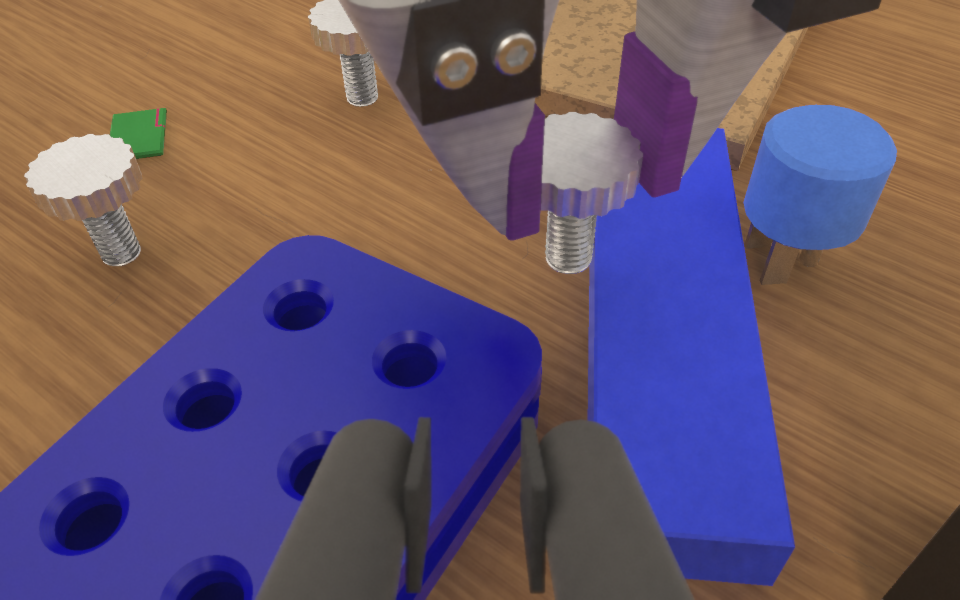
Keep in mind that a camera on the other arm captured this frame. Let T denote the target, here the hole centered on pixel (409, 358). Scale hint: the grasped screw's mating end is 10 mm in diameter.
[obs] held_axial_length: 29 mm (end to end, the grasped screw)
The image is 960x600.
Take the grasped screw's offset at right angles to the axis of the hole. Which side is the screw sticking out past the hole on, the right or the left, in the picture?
right

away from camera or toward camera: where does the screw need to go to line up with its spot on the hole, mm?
toward camera, 25.7 mm
